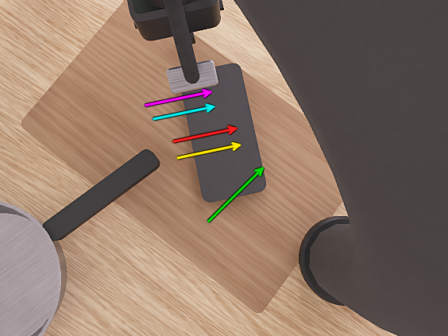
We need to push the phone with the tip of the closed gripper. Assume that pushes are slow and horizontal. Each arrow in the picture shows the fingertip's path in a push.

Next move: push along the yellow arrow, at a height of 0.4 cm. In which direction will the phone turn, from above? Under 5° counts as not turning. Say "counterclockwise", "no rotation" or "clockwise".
counterclockwise
